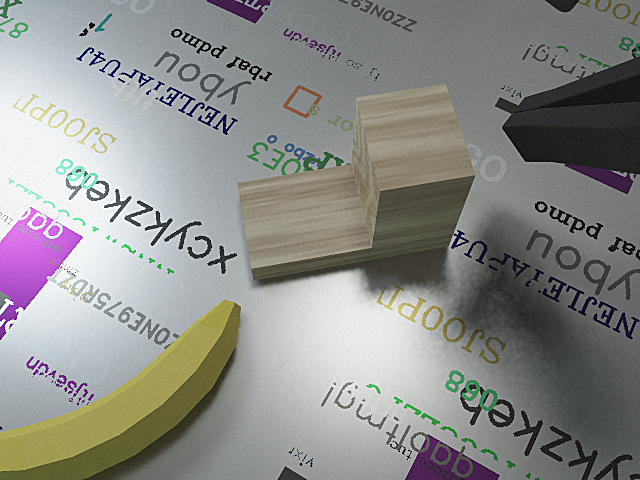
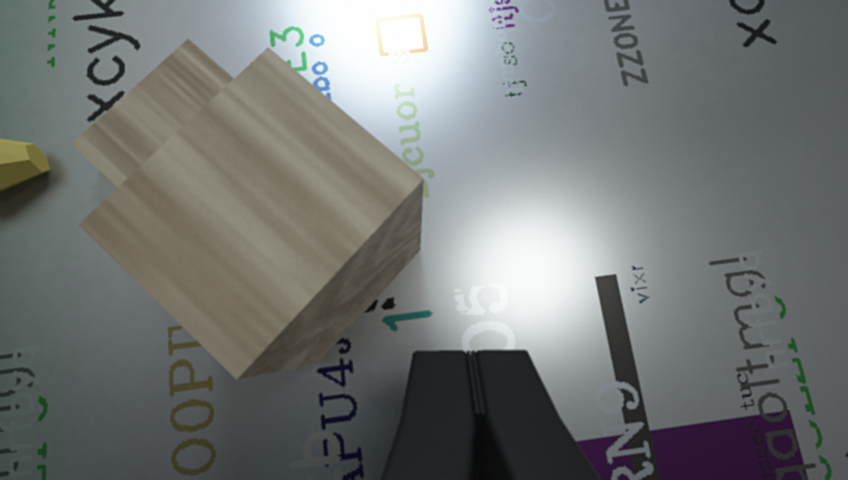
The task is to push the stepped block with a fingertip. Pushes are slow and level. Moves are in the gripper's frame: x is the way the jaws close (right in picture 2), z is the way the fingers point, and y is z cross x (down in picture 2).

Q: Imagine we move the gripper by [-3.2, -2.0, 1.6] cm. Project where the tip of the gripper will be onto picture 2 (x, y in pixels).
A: [306, 264]

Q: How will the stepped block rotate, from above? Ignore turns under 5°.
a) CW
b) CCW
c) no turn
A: c

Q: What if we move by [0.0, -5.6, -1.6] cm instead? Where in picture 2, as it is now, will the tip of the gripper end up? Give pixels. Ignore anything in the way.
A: [504, 126]

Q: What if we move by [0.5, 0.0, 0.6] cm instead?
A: [491, 369]

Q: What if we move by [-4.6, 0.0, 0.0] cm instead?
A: [229, 396]

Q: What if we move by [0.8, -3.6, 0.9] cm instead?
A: [517, 202]

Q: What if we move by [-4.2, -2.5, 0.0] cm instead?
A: [225, 287]

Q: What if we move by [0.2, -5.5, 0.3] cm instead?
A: [492, 101]
